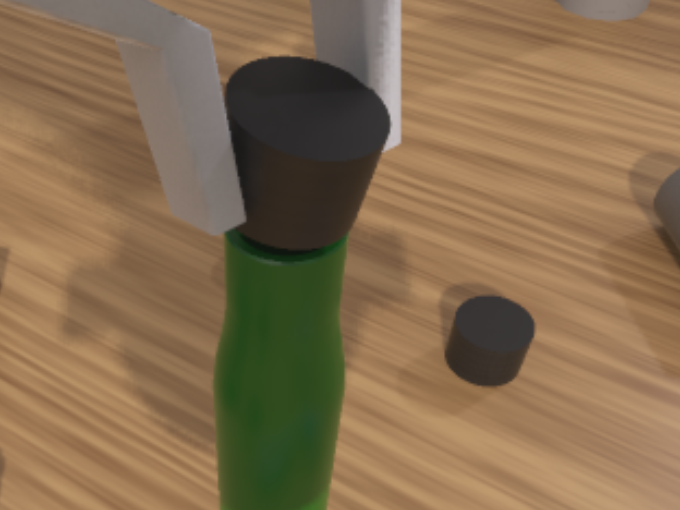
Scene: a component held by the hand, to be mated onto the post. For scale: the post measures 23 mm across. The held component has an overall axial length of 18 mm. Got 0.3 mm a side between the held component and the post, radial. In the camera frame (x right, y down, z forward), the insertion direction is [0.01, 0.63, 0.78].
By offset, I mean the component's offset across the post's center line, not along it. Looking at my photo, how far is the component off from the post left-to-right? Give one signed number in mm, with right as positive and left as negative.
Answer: -1 mm

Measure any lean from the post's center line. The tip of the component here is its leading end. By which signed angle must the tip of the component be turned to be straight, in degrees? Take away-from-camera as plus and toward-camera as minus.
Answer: -3°

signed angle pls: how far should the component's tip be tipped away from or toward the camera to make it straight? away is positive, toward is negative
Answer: -3°

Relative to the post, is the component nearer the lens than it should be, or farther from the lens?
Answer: Nearer

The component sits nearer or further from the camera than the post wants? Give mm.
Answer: Nearer, 2 mm.

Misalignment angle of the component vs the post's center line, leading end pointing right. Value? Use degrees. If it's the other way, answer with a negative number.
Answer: -11

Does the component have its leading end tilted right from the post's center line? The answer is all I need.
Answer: no

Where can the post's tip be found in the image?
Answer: (286, 221)

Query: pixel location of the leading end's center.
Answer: (283, 196)

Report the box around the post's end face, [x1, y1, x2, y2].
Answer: [225, 184, 347, 262]

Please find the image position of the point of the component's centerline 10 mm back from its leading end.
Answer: (296, 148)

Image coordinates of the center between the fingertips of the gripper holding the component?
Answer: (288, 176)

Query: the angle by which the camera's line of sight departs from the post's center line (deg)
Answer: 52°

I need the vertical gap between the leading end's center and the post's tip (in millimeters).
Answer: 7 mm

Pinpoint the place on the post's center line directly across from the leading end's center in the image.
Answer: (288, 188)

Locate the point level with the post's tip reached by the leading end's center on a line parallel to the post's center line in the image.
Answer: (282, 229)

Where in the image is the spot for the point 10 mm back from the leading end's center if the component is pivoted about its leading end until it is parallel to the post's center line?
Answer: (285, 145)
